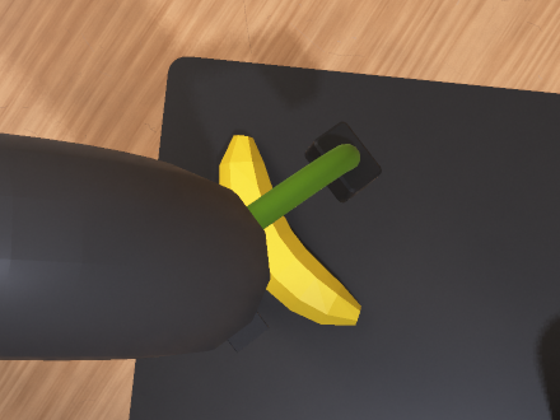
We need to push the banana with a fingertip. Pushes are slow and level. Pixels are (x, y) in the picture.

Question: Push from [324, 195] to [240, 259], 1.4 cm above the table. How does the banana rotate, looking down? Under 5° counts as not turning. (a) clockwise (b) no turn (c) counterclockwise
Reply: c
